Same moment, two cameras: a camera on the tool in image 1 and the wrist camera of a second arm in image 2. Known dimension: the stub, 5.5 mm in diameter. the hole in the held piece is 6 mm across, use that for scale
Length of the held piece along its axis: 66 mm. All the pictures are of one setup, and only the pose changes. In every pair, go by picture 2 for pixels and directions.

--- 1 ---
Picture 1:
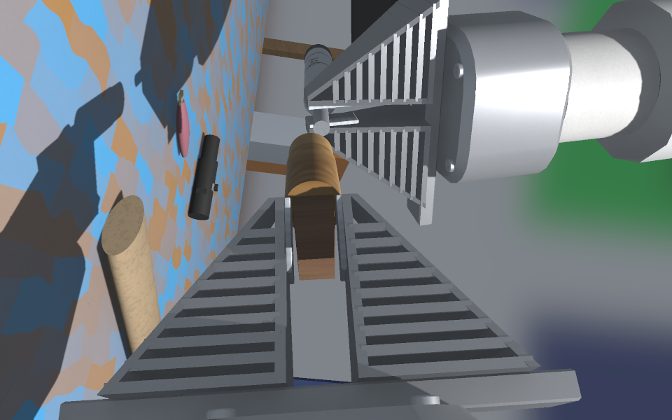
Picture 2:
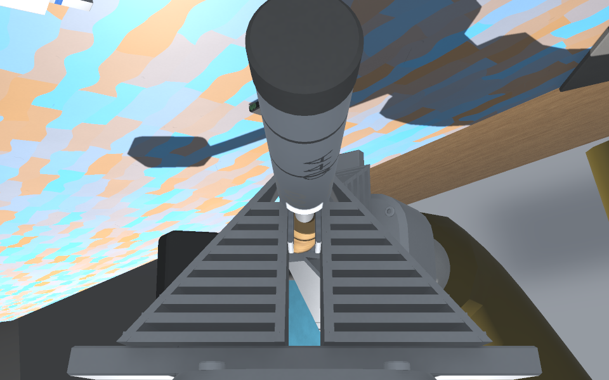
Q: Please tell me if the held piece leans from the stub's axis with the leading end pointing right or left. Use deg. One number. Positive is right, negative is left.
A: 4

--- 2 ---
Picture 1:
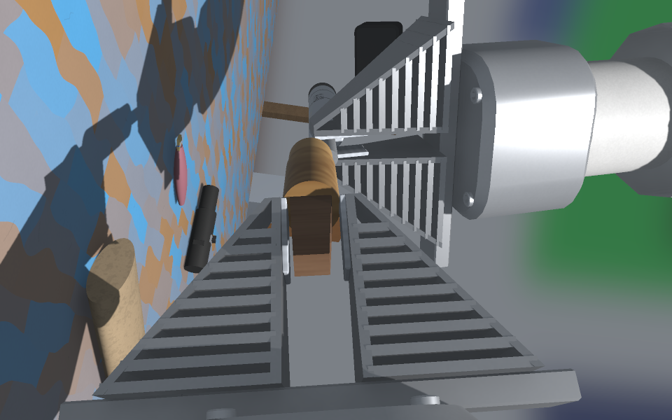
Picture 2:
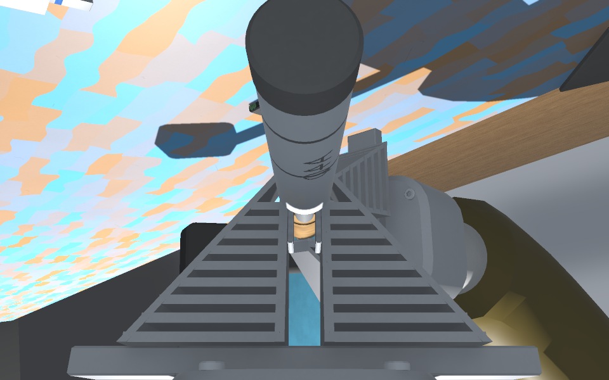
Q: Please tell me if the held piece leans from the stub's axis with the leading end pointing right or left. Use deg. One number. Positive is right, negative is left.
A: 0
